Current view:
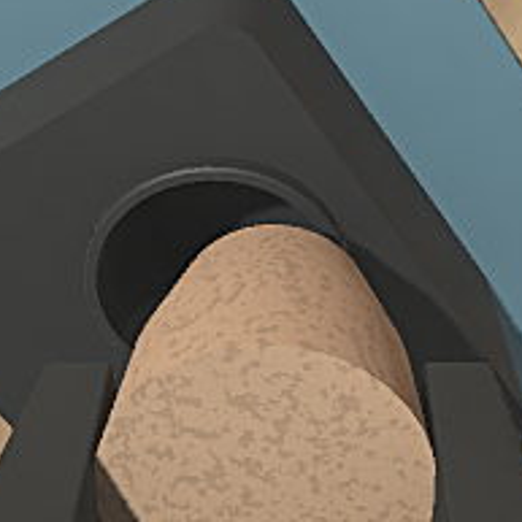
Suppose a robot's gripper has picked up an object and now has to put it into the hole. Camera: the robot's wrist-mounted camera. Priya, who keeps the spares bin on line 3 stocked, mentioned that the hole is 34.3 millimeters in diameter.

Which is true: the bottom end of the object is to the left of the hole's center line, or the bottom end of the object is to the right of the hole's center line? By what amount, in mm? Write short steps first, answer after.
Leading end at [274, 308], hole at [216, 284]
Gap along the axis ≈ 6.7 mm
Pushed straight in, it lands at [275, 271]
Its miss has a component of 57.4 px to the right
Scale that way ≈ 7.07 px/mm
Offset = 57.4 / 7.07 = 8.1 mm
Answer: right, 8.1 mm
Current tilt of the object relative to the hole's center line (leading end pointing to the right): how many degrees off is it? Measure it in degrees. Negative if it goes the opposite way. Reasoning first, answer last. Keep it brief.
Leading end at [274, 308]
20 mm back along its center line: [267, 448]
If it were straight, that would be at [267, 453]
The difference has a component of 1.0 px to the left
At about 9.19 px/mm, that's 1.0 / 9.19 = 0.1 mm
Its back end leans asin(0.1 / 20) = 0° that way
Answer: 0
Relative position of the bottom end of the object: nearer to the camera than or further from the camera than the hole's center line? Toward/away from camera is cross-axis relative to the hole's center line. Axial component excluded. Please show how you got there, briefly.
Leading end at [274, 308], hole at [216, 284]
Gap along the axis ≈ 6.7 mm
Pushed straight in, it lands at [275, 271]
Its miss has a component of 18.2 px nearer to the camera
Scale that way ≈ 5.87 px/mm
Offset = 18.2 / 5.87 = 3.1 mm
Answer: nearer
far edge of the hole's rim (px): [209, 380]
